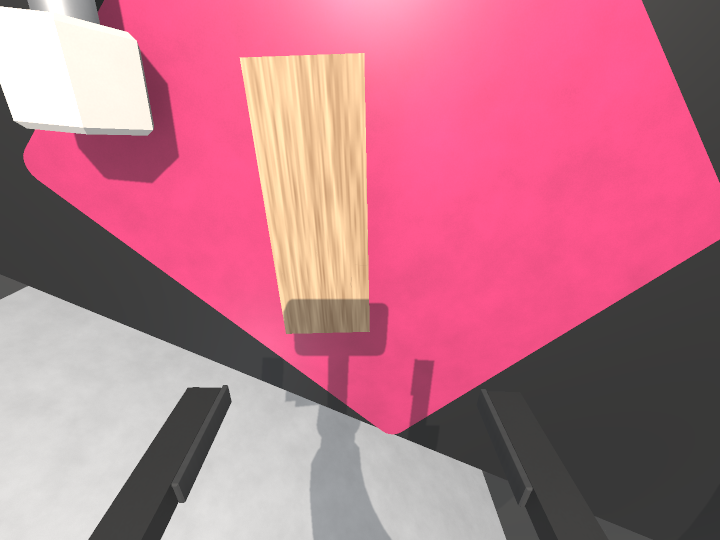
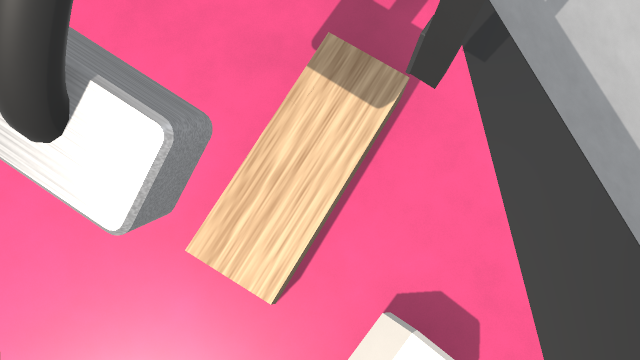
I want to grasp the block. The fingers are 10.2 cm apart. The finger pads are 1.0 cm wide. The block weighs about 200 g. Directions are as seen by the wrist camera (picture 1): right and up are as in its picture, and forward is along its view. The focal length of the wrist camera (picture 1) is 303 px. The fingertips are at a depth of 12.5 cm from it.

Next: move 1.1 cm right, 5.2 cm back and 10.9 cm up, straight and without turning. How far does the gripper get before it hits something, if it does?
All the way

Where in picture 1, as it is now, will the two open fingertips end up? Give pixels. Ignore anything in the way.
(179, 21) and (607, 32)

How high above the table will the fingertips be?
11.3 cm
